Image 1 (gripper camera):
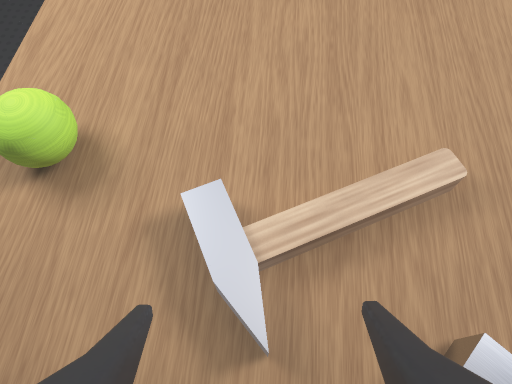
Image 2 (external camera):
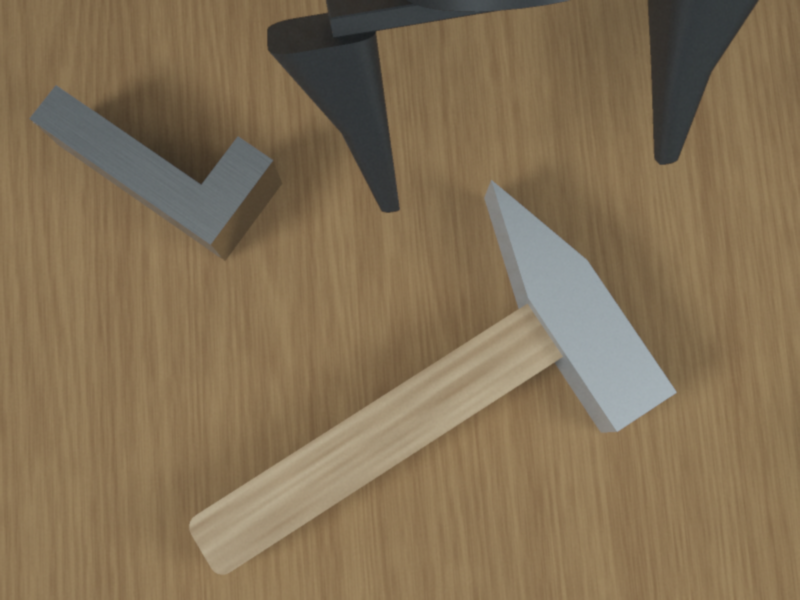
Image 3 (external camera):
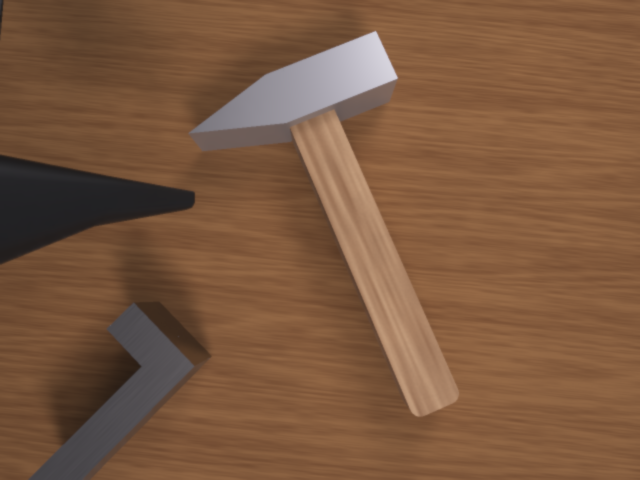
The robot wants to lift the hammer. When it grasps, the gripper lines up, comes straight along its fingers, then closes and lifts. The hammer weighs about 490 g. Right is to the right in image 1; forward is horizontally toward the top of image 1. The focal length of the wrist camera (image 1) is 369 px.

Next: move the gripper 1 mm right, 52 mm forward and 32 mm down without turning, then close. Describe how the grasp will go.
The fingers miss it, and close on air.

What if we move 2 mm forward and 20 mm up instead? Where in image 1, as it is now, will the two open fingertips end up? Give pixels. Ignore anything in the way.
[139, 297] and [374, 293]

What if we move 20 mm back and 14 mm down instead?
[153, 366] and [359, 362]
